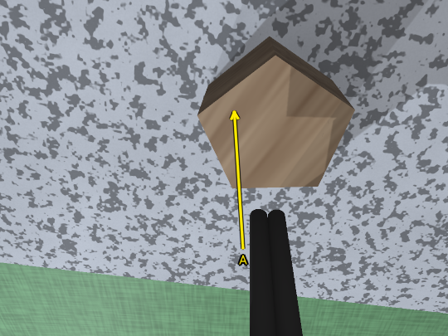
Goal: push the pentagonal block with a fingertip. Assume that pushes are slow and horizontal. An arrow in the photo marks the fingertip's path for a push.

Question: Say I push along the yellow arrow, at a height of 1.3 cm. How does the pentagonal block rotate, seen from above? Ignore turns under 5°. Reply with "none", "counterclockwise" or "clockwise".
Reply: clockwise

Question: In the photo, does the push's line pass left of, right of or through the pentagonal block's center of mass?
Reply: Left of it

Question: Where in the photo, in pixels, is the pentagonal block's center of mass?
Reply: (272, 116)
